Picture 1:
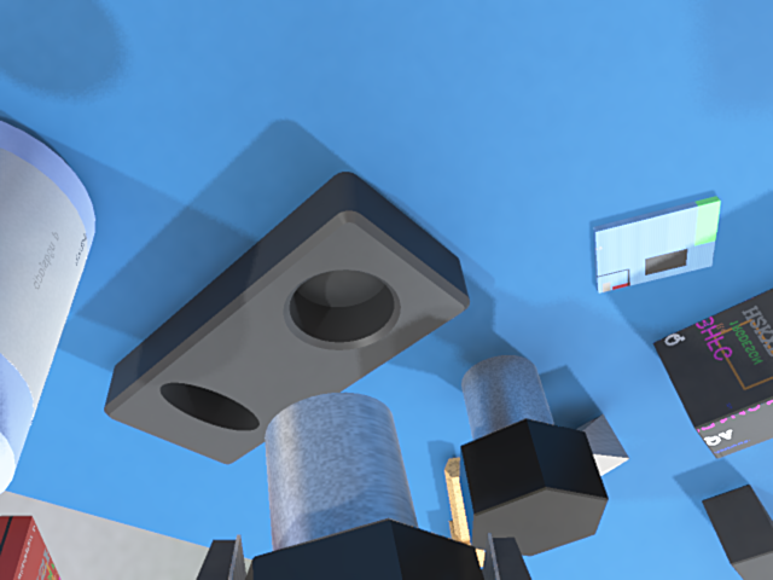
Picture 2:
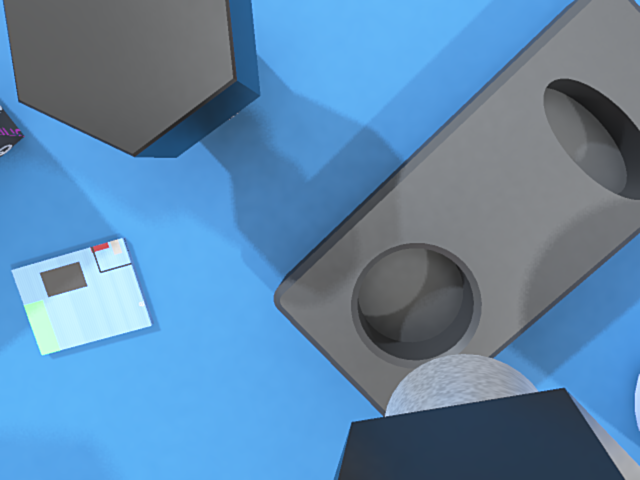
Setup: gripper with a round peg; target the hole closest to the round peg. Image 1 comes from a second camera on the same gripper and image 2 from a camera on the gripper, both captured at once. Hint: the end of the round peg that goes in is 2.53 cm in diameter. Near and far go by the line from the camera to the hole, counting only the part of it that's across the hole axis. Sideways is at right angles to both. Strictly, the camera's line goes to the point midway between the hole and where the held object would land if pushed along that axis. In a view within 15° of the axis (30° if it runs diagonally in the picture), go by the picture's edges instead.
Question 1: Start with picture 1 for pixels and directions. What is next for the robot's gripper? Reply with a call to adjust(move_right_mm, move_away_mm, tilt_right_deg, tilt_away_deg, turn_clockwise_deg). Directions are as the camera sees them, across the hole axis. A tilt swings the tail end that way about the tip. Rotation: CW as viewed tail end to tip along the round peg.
adjust(3.9, 9.1, -5, 0, 0)
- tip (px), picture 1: (330, 432)
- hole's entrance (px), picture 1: (342, 312)
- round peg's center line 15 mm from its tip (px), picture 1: (341, 502)
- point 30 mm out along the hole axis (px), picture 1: (348, 413)
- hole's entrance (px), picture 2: (415, 306)
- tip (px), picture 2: (466, 432)
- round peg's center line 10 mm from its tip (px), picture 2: (473, 468)
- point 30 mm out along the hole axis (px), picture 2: (433, 352)
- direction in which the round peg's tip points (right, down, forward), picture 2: [0.17, -0.14, 0.98]
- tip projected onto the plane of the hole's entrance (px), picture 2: (432, 346)
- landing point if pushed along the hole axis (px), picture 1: (325, 287)
